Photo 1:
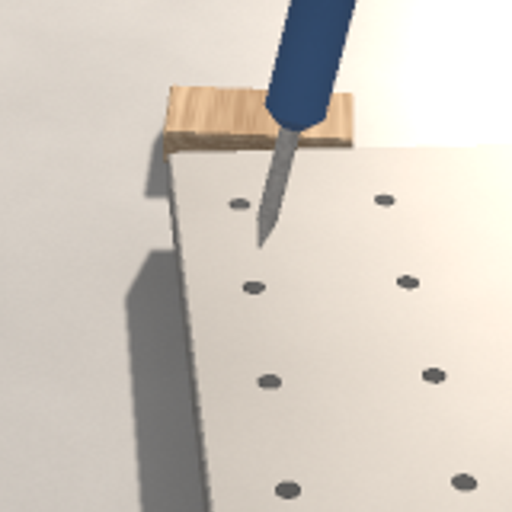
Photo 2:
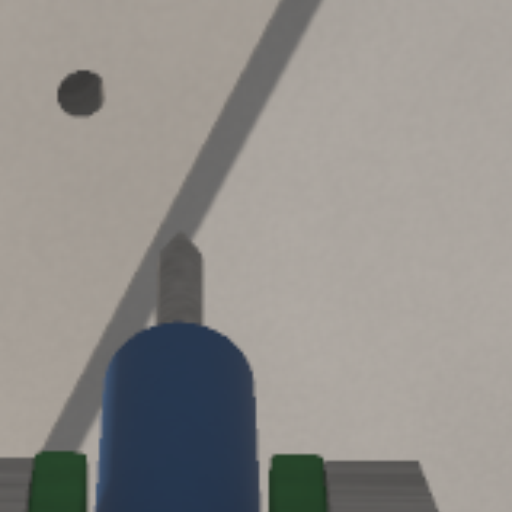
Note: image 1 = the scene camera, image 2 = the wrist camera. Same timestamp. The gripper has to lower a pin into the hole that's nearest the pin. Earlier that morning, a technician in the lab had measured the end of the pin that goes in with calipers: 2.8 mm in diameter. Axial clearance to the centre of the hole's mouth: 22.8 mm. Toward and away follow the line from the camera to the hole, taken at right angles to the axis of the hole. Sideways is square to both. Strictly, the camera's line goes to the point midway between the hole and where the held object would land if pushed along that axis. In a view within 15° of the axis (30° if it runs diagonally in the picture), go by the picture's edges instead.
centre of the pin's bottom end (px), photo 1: [259, 247]
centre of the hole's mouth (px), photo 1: [269, 381]
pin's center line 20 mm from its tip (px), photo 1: [294, 114]
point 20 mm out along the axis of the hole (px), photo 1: [274, 262]
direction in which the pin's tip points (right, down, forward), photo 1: [-0.22, 0.91, 0.36]
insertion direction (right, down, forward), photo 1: [-0.03, 0.89, 0.46]
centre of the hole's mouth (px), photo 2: [81, 94]
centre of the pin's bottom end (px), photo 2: [180, 234]
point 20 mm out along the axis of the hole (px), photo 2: [138, 211]
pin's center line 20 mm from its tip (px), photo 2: [179, 384]
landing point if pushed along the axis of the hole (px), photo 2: [111, 97]
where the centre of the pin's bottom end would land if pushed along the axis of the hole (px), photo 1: [255, 384]
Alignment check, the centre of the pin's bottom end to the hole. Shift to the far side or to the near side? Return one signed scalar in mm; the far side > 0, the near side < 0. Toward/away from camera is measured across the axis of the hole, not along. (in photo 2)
-1.3
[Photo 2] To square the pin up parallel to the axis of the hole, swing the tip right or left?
left
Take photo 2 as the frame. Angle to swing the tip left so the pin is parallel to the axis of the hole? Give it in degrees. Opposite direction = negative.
11
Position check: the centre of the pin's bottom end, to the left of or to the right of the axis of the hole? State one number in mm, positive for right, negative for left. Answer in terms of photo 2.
1.7
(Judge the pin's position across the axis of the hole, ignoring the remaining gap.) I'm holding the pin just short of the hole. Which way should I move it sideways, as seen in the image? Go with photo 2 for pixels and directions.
Left.
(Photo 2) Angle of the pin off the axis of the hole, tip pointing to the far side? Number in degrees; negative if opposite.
7
